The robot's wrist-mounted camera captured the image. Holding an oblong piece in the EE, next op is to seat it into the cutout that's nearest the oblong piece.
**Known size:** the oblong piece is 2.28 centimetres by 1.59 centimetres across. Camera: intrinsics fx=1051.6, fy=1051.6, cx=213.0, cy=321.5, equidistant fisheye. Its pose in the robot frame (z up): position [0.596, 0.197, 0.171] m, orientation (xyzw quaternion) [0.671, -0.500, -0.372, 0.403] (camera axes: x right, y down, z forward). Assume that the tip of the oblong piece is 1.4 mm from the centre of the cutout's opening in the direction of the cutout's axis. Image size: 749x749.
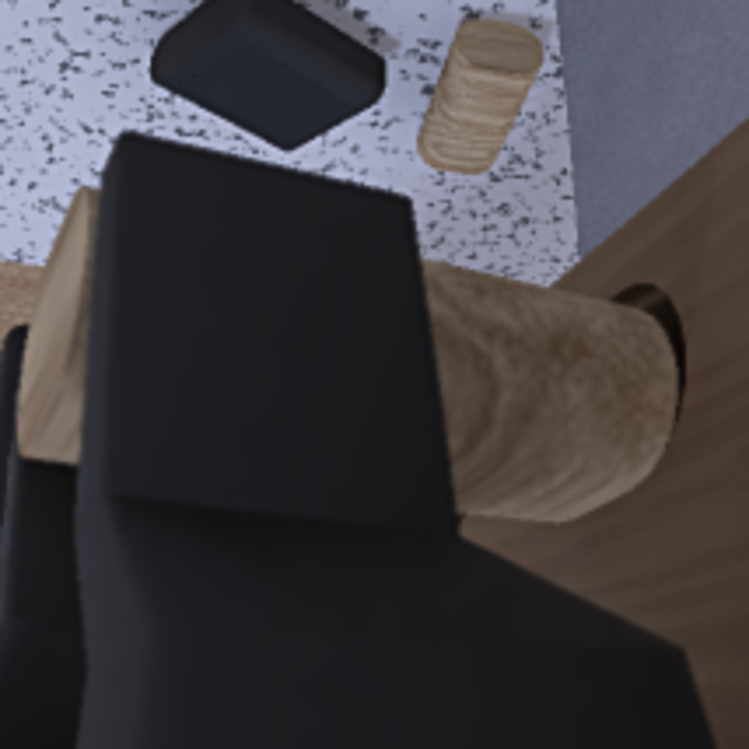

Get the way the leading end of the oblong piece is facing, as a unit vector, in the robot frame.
[-0.11, -0.99, -0.05]
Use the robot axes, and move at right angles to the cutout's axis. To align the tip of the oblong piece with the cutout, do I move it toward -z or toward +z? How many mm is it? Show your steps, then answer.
Move toward the bottom of the picture ≈ -1.9 mm, along [-0.39, 0.00, 0.92]
Move further from the camera ≈ 0.4 mm, along [-0.92, 0.00, -0.39]
z: -1.9 × 0.92 + 0.4 × -0.39 = -1.9 mm
Answer: 1.9 mm -z
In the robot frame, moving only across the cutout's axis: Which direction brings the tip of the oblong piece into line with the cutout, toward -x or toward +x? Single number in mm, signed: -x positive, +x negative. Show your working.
Move toward the bottom of the picture ≈ -1.9 mm, along [-0.39, 0.00, 0.92]
Move further from the camera ≈ 0.4 mm, along [-0.92, 0.00, -0.39]
x: -1.9 × -0.39 + 0.4 × -0.92 = 0.4 mm
Answer: -0.4
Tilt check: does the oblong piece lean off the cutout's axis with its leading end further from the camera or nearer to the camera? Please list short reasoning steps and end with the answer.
If it were straight, the oblong piece would be seen about 59° from end-on
It's seen about 52° from end-on
Its back end leans 59 - 52 = 7° nearer to the camera, so its leading end points further from the camera
Answer: Further
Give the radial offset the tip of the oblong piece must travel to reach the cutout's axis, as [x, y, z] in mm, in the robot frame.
[0.4, 0.0, -2.0]
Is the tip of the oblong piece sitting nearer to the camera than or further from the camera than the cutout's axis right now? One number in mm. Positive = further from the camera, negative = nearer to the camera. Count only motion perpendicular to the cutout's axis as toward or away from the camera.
-0.4
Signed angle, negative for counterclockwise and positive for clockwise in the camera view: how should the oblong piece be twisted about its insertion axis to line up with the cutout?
6°
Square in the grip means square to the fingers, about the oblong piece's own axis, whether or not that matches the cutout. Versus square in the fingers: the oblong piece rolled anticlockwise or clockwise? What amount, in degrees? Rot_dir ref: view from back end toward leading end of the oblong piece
0°
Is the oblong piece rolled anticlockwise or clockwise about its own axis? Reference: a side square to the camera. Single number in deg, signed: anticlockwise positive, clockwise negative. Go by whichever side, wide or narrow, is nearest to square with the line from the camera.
28
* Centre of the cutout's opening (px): [604, 397]
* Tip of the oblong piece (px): [589, 417]
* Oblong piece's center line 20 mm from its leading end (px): [387, 383]
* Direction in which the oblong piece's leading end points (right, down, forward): [0.94, 0.17, 0.29]
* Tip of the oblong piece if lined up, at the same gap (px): [590, 394]
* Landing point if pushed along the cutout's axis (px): [603, 419]
